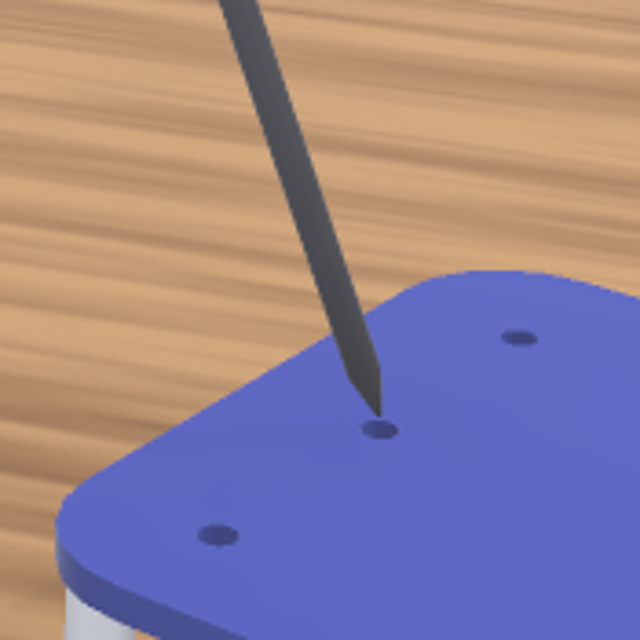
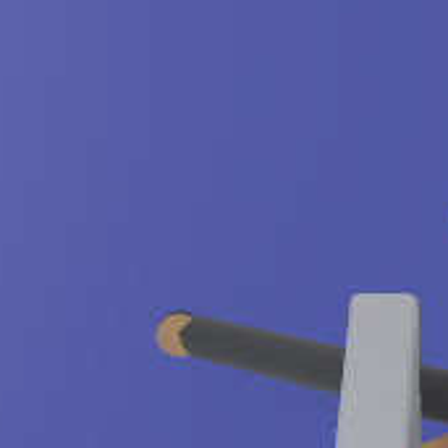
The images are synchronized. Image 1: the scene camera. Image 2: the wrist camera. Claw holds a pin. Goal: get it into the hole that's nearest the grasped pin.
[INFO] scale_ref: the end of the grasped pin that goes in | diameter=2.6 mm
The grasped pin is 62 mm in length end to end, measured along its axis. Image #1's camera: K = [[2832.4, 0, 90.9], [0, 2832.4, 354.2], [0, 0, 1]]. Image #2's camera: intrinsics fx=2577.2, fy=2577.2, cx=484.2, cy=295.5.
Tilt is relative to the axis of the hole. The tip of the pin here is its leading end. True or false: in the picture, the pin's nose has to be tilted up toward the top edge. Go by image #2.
False

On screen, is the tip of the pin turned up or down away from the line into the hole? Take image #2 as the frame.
up

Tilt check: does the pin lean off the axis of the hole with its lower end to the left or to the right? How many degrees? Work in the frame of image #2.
Left, 18°

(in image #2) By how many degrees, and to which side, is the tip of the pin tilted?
18° to the left

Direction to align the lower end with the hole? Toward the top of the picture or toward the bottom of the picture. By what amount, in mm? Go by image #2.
0 mm

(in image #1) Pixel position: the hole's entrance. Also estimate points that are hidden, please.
(379, 429)

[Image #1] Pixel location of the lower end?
(379, 415)

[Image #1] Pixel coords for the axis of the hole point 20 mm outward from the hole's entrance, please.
(398, 182)

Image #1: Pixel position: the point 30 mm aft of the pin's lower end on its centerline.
(258, 61)

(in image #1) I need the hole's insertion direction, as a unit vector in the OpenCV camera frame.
[-0.02, 0.90, 0.43]

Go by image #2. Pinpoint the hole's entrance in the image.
(179, 333)

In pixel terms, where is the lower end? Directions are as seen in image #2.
(180, 332)

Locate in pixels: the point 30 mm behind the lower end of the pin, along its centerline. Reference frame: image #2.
(364, 376)

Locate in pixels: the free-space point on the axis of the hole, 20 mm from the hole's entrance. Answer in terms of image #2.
(183, 301)

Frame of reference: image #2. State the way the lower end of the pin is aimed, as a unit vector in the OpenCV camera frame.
[-0.43, -0.06, 0.90]

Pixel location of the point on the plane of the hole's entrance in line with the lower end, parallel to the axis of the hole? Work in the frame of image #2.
(180, 334)

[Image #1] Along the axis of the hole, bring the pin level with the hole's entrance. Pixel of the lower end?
(378, 429)
